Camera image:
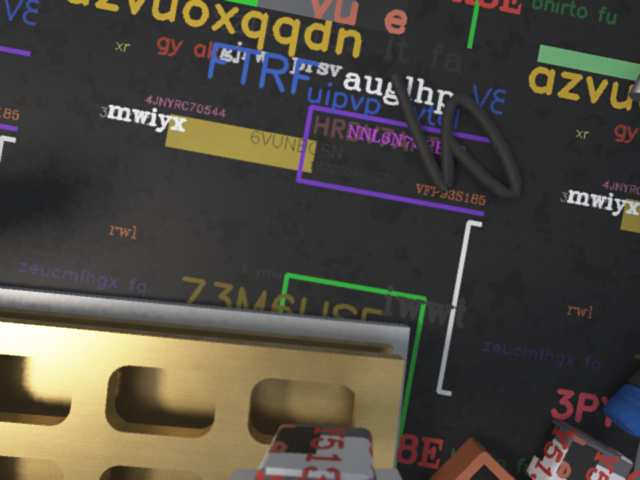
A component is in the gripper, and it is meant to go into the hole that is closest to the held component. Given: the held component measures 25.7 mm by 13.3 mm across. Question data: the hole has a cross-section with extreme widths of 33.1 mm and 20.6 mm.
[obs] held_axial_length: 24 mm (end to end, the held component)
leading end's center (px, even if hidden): (324, 448)
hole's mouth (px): (302, 414)
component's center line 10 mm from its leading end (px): (320, 468)
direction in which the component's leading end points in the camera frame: [0.12, 0.01, 0.99]
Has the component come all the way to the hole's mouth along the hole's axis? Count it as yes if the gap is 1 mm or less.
no
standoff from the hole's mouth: 14.5 mm
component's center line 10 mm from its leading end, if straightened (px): (326, 469)
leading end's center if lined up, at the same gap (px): (301, 437)
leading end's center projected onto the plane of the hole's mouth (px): (322, 424)
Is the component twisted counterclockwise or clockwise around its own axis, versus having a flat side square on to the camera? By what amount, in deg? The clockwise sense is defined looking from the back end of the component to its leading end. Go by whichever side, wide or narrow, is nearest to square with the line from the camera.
12 degrees counterclockwise
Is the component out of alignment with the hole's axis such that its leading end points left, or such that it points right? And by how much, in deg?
9 degrees right
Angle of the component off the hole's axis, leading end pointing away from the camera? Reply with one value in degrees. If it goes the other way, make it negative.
1
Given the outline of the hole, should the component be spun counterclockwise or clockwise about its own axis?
clockwise
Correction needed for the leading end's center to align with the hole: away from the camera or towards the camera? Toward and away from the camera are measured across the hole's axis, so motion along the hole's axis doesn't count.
towards
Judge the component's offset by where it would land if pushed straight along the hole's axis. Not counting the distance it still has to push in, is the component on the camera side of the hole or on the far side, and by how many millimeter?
On the far side, 3.4 mm.
